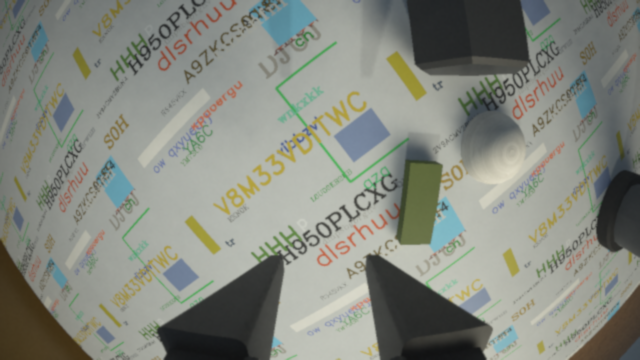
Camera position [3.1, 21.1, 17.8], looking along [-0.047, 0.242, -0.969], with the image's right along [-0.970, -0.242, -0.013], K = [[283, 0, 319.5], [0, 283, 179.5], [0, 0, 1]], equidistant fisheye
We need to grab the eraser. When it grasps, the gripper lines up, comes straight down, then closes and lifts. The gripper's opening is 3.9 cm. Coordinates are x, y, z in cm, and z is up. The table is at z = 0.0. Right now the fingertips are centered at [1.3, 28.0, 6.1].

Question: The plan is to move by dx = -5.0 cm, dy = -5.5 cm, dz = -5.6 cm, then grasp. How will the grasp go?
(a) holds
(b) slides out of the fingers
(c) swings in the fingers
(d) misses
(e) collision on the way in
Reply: a

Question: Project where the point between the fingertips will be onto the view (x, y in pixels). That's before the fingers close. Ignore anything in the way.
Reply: [421, 158]

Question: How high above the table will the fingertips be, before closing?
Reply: 0.5 cm
